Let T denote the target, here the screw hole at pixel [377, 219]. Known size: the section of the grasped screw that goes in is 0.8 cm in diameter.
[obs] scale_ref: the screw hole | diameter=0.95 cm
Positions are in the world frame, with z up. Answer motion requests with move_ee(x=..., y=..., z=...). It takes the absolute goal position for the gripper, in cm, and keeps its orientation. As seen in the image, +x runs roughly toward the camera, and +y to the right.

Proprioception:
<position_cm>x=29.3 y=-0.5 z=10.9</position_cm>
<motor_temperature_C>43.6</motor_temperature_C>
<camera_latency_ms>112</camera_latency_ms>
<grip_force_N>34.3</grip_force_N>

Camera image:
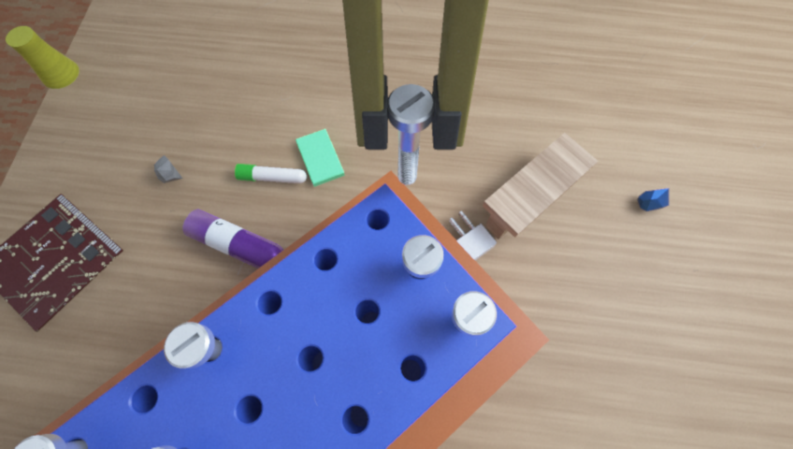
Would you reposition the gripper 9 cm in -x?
move_ee(x=20.3, y=-0.5, z=10.9)
